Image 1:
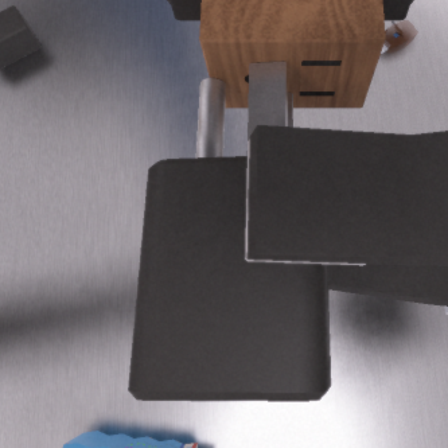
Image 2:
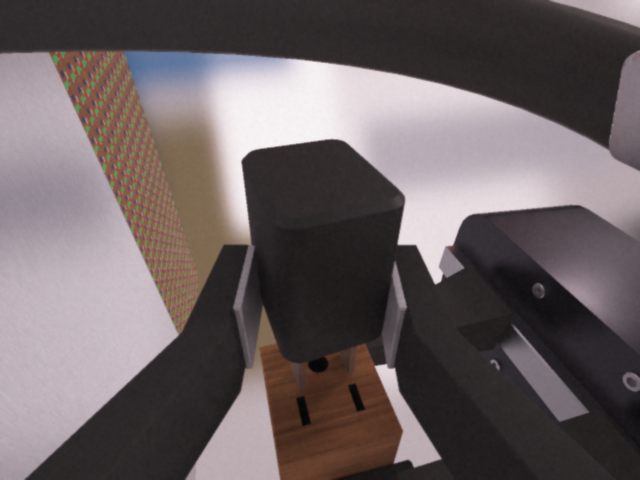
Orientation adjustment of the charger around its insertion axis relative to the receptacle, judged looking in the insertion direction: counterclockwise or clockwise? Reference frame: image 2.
clockwise
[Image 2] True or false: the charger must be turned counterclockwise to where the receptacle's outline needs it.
False
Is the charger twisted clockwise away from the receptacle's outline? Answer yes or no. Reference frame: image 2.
No
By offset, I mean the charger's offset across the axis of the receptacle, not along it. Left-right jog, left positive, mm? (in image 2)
-2.3 mm
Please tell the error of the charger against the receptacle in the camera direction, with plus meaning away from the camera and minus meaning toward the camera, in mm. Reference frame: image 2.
+8.1 mm
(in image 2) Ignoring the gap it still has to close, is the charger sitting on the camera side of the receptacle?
No
